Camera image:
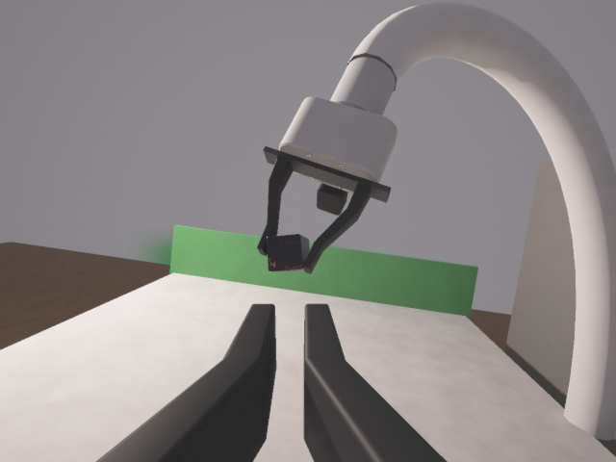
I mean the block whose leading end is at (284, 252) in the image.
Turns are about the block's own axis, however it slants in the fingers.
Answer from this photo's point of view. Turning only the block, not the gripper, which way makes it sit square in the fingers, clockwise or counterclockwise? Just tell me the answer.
Clockwise
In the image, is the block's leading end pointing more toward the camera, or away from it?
Toward
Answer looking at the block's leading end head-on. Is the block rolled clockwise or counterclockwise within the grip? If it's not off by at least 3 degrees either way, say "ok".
Counterclockwise
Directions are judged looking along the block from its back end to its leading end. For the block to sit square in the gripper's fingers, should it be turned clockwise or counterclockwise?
Counterclockwise
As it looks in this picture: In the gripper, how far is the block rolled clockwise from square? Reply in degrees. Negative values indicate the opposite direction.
-26
